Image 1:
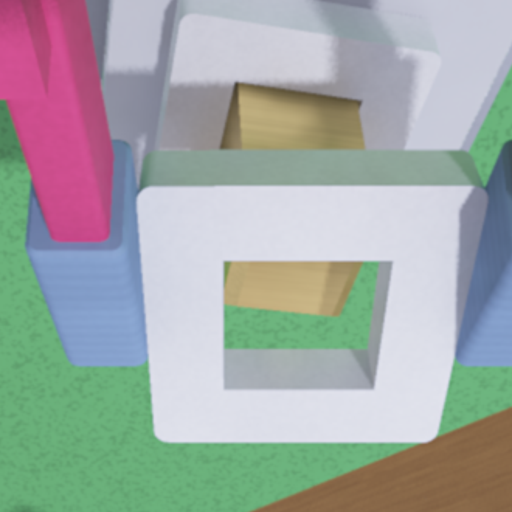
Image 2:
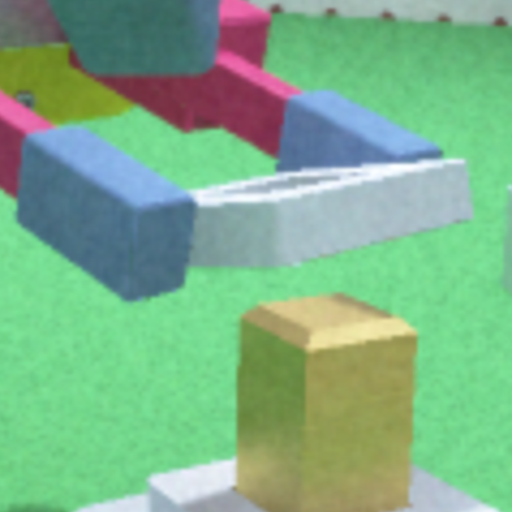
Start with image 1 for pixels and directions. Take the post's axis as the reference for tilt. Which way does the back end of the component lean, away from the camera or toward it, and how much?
Toward the camera, 12 degrees.
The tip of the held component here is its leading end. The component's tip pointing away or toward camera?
away
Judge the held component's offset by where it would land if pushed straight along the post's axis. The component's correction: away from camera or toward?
Away from the camera.
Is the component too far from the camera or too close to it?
Too close to the camera, by 6.7 mm.
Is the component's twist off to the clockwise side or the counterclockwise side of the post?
counterclockwise
